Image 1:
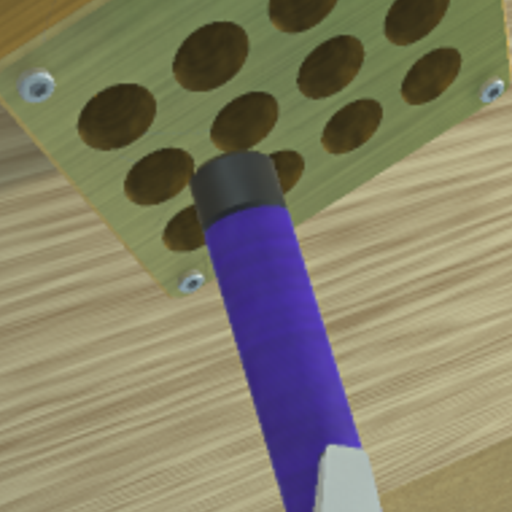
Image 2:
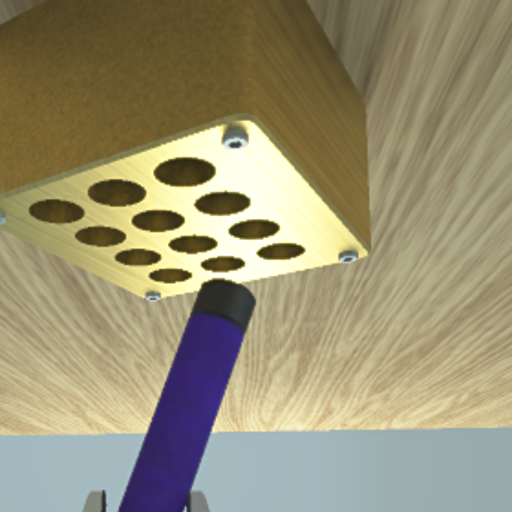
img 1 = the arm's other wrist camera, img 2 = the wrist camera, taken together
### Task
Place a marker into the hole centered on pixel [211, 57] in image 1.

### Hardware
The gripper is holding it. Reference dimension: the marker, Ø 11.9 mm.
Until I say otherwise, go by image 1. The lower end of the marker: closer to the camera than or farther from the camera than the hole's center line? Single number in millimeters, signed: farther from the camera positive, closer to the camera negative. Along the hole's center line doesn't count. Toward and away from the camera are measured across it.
-5

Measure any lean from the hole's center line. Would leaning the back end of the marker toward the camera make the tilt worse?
No

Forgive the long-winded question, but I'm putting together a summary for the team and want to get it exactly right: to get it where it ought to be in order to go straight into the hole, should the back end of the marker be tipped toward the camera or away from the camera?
Toward

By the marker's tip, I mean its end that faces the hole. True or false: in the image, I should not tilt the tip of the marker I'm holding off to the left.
False
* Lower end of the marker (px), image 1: [229, 167]
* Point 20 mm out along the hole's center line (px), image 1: [273, 148]
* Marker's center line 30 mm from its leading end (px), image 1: [292, 375]
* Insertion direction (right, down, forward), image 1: [-0.48, -0.78, 0.41]
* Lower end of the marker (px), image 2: [229, 290]
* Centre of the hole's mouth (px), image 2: [222, 203]
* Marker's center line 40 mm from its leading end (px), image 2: [164, 473]
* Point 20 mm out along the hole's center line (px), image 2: [223, 292]
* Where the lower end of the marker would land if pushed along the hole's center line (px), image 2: [228, 186]
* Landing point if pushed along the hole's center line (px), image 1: [160, 62]
